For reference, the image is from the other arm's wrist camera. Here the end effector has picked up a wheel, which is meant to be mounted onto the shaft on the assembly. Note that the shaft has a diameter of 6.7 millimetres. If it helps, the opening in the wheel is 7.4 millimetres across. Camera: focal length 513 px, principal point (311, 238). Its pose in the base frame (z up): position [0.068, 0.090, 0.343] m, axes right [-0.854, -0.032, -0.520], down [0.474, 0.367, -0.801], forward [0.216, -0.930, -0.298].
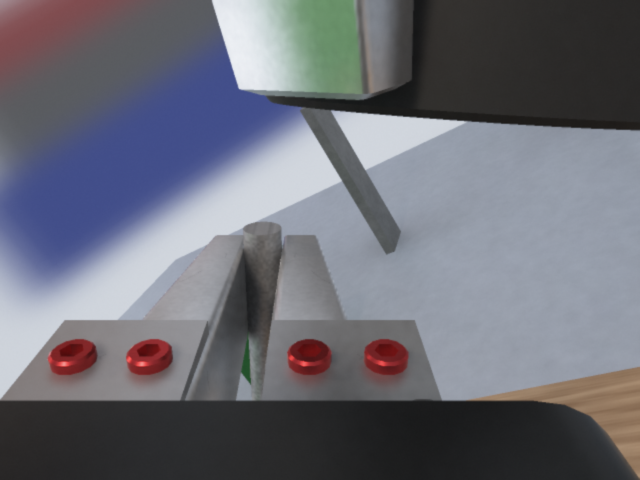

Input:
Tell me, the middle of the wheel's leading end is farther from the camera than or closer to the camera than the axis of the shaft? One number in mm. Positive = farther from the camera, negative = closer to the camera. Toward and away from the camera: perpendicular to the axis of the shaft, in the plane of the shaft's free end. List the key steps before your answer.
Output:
Leading end at (453, 112), shaft at (262, 228)
Gap along the axis ≈ 21.4 mm
Pushed straight on, it lands at (439, 255)
Its miss has a component of 22.9 px closer to the camera
Scale that way ≈ 2.28 px/mm
Offset = 22.9 / 2.28 = 10.0 mm
Answer: -10.0
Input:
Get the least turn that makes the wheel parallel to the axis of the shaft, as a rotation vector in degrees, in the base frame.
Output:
[-4, 3, -3]
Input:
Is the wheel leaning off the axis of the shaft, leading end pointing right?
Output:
No
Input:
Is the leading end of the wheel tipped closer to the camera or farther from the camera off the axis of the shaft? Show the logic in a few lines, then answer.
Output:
If it were straight, the wheel would be seen about 83° from end-on
It's seen about 88° from end-on
Its rear end leans 88 - 83 = 5° farther from the camera, so its leading end points closer to the camera
Answer: Closer
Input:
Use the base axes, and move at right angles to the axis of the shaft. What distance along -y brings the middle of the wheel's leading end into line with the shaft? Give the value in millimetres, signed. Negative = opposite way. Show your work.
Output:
Move right ≈ -28.8 mm, along [-0.85, 0.04, -0.52]
Move farther from the camera ≈ 10.1 mm, along [-0.03, -1.00, -0.02]
y: -28.8 × 0.04 + 10.1 × -1.0 = -11.3 mm
Answer: +11.3
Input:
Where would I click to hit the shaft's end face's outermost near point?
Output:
(259, 234)
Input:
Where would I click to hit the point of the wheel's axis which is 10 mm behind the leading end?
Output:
(464, 34)
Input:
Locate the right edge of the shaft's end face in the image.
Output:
(281, 228)
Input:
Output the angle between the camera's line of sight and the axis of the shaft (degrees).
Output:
70
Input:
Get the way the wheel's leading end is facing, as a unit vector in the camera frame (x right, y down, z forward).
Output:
[-0.06, 0.96, 0.28]
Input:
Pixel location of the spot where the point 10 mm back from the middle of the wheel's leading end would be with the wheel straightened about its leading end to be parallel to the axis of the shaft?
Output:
(461, 33)
